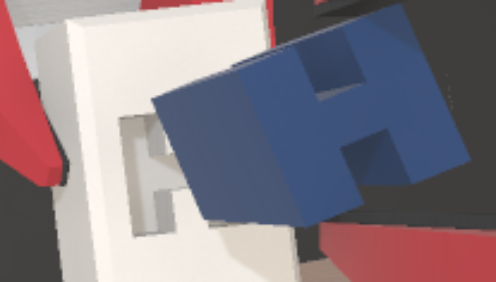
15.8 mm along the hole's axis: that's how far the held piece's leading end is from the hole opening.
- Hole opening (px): (185, 170)
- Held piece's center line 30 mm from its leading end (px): (339, 117)
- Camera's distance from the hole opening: 17.1 cm
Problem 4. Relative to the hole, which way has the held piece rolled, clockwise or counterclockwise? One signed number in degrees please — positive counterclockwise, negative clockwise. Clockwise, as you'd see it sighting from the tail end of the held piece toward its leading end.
16
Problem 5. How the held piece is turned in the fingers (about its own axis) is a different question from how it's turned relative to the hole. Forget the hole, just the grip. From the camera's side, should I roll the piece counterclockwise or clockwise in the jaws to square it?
clockwise
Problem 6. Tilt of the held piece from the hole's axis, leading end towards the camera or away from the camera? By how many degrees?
Away, 5°
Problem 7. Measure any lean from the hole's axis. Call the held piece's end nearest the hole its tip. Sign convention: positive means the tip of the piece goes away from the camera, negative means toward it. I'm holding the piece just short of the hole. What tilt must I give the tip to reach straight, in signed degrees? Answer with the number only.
-5
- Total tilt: 5°
